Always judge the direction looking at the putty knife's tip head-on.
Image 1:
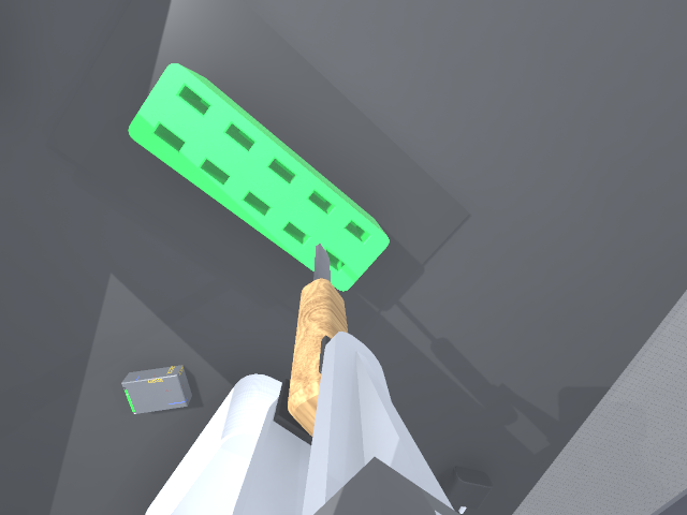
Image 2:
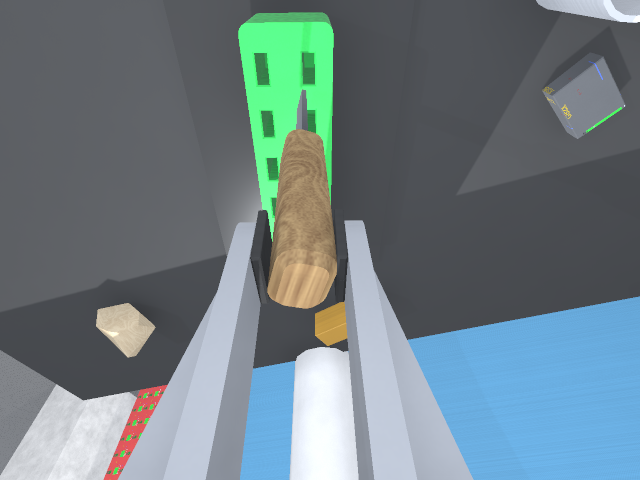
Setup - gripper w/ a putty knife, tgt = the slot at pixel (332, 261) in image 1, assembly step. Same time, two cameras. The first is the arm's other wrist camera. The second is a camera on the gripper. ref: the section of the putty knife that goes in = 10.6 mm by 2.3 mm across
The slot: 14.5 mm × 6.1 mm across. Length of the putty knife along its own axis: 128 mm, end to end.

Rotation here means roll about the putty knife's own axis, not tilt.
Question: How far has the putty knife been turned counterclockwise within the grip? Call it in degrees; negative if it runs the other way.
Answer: 16

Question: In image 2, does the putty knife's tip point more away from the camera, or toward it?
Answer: away

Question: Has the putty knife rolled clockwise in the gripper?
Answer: no
